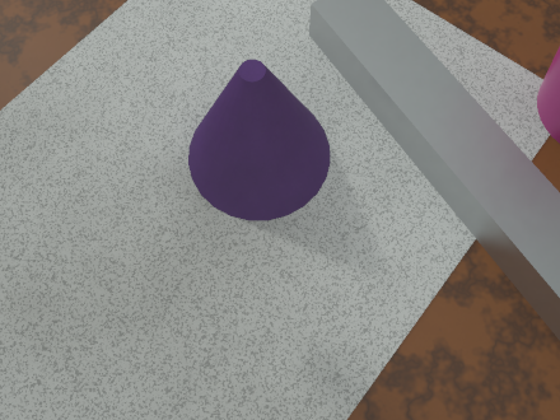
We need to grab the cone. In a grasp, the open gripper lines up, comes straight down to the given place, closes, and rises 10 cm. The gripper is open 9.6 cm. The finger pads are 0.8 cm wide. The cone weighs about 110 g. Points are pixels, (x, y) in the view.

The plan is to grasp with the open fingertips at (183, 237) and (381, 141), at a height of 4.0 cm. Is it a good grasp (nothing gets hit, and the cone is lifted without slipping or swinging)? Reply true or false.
false
